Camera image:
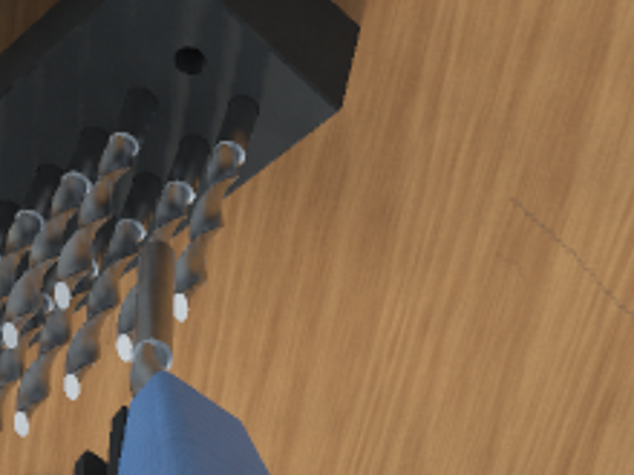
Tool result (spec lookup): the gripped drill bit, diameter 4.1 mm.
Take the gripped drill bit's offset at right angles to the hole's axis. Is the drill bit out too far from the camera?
No
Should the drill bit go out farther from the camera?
Yes
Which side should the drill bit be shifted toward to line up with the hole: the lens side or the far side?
the far side
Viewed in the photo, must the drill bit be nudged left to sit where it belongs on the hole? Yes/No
Yes
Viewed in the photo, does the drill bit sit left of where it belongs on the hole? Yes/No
No
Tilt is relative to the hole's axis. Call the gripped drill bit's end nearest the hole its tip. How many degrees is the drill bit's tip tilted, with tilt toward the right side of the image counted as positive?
-6.4°
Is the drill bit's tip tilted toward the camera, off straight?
No.
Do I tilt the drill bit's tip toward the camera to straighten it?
Yes.
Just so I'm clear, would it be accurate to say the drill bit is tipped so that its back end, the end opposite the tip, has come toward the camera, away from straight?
Yes
